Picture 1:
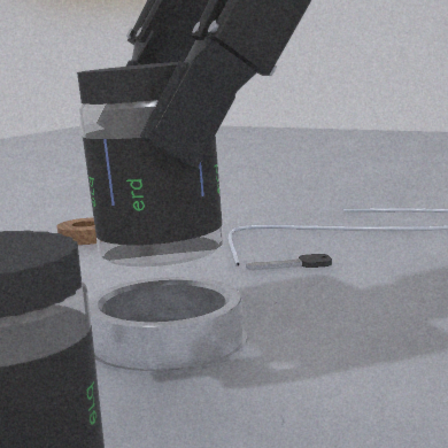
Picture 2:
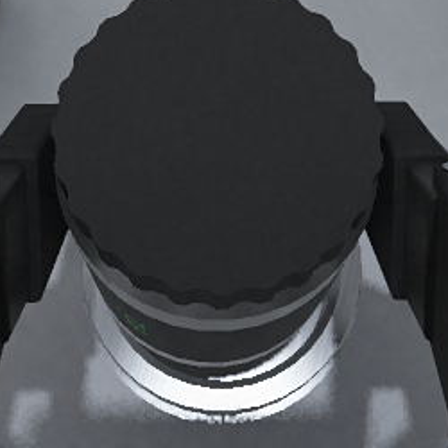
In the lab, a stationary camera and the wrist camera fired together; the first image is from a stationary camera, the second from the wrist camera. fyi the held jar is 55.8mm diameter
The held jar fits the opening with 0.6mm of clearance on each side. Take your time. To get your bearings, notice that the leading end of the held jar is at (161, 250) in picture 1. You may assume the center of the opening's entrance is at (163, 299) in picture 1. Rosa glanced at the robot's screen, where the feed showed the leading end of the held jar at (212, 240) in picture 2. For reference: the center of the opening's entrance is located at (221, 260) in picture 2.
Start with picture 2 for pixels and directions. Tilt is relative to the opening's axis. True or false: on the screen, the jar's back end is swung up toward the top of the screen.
True
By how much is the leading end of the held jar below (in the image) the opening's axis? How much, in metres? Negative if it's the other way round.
-0.0002
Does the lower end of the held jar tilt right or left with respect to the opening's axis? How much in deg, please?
1 degree left
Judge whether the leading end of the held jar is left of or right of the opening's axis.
Left
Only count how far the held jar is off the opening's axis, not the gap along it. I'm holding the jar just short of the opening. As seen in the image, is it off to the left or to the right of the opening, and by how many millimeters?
To the left, 2.2 mm
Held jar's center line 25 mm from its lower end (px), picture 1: (155, 194)
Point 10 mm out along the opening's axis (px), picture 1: (162, 278)
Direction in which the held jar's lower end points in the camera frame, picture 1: [0.08, 0.93, 0.37]
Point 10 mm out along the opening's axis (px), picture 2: (221, 253)
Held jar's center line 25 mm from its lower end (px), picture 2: (213, 212)
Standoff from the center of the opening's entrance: 0.0237 m
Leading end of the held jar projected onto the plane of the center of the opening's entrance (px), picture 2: (212, 259)
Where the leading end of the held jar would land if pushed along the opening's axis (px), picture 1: (165, 300)
